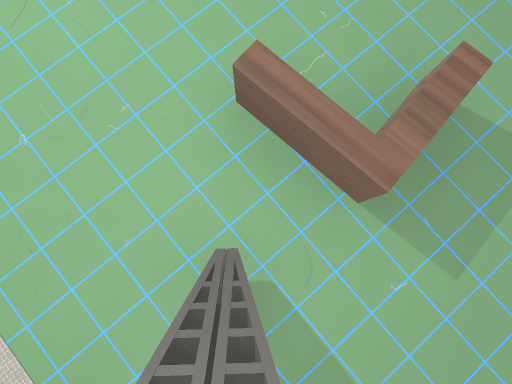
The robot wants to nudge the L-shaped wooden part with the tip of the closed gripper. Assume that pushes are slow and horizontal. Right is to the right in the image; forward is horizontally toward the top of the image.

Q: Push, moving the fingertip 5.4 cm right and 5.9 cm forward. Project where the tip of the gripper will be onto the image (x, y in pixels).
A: (347, 130)

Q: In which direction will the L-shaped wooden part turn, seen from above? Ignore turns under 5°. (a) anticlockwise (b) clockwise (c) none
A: c
